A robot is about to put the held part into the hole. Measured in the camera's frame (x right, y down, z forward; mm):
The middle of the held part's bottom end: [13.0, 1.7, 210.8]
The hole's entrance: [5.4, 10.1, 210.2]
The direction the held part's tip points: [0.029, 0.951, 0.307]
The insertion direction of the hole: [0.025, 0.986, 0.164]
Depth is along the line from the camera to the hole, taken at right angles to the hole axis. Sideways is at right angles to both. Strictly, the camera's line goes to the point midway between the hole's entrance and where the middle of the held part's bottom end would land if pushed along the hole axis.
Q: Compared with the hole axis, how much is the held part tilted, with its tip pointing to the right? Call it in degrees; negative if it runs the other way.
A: 0
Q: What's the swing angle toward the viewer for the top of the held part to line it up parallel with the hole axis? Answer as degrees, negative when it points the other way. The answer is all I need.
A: -8
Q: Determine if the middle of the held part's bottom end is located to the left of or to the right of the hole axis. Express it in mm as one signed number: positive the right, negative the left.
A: 7.8
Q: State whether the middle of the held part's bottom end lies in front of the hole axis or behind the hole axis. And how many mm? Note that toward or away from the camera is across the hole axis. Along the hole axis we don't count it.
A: 2.3 mm behind
